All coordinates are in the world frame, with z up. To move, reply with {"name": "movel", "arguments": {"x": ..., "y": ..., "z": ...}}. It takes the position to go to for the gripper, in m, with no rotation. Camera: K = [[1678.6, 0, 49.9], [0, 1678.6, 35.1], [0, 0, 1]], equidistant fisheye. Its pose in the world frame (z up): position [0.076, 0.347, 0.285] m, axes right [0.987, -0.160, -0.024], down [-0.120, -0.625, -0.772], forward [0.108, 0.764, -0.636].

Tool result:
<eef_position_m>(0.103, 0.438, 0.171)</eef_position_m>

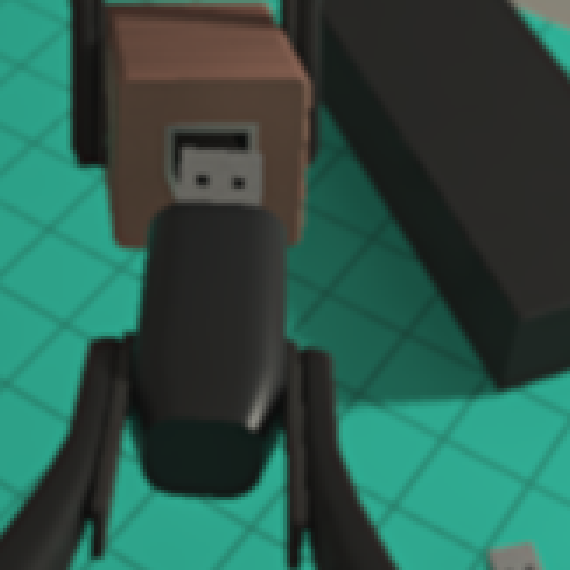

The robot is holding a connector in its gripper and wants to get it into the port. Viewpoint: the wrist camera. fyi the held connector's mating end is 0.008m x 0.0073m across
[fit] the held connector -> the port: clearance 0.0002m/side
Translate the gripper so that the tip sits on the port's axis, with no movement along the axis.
{"name": "movel", "arguments": {"x": 0.103, "y": 0.437, "z": 0.168}}
